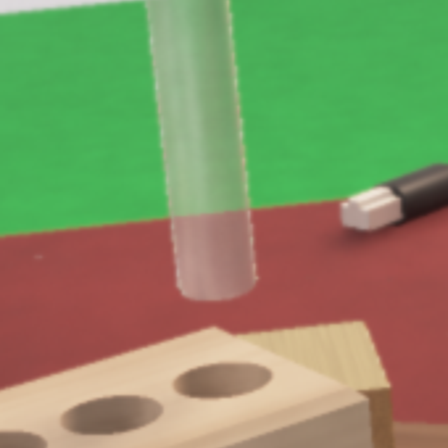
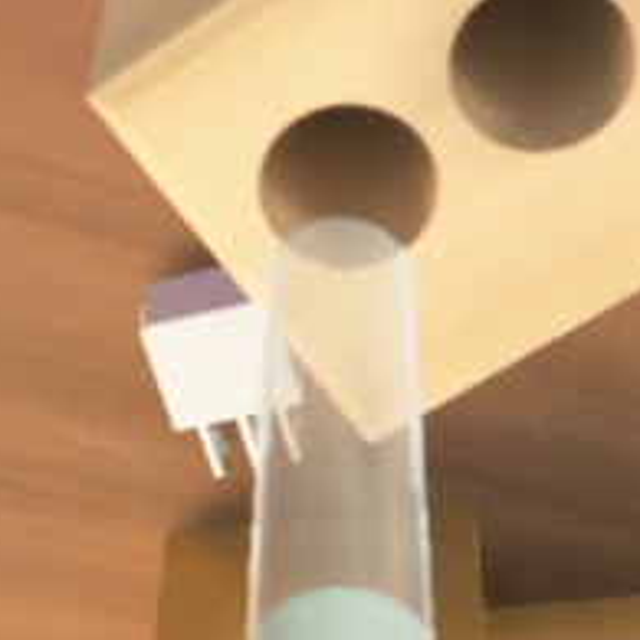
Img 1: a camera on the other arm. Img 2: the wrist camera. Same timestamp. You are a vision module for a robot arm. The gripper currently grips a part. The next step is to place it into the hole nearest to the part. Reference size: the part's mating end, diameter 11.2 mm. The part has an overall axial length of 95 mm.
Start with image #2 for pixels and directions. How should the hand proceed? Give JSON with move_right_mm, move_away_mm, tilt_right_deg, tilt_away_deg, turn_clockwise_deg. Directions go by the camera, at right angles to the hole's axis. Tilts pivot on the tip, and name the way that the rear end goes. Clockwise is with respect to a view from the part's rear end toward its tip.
{"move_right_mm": 0.7, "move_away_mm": -0.6, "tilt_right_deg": 0, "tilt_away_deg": 0, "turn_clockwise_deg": 0}
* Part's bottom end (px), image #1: (218, 289)
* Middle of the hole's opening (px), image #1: (222, 379)
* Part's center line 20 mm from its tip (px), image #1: (203, 153)
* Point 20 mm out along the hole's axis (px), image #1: (208, 248)
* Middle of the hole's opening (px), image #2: (348, 188)
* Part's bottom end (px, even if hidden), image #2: (339, 277)
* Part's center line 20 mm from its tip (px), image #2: (339, 419)
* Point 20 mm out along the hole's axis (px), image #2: (348, 312)
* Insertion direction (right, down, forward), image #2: [0.00, -0.63, 0.77]
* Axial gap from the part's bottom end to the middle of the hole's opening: 0.0136 m
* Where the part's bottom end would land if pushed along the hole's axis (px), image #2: (339, 195)
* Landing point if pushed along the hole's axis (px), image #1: (227, 377)
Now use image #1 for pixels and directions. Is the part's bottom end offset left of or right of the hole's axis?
Right
